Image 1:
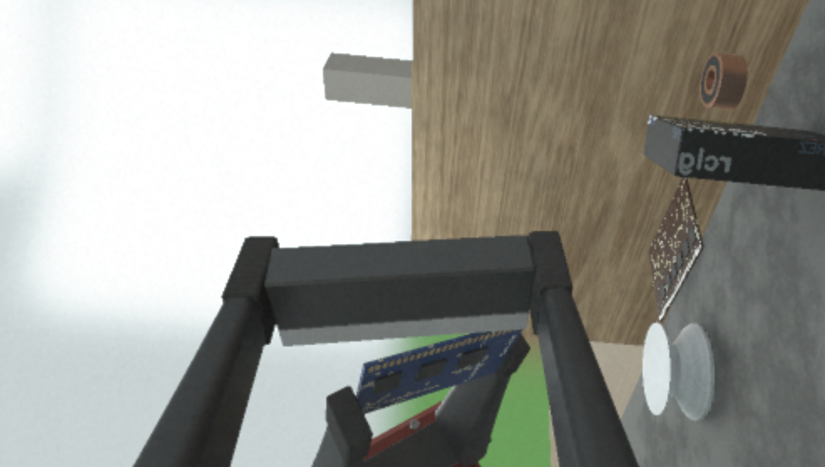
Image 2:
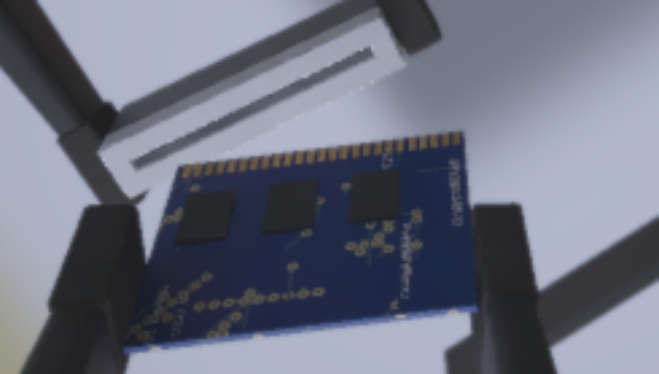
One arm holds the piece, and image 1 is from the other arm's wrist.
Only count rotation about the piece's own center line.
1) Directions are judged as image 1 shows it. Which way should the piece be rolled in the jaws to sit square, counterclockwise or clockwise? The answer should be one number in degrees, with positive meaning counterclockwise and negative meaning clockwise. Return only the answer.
10.1
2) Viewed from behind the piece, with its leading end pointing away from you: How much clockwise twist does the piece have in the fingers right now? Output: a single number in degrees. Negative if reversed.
-10.1
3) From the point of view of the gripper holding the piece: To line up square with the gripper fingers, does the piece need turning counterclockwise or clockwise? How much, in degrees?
Clockwise, 10.1°
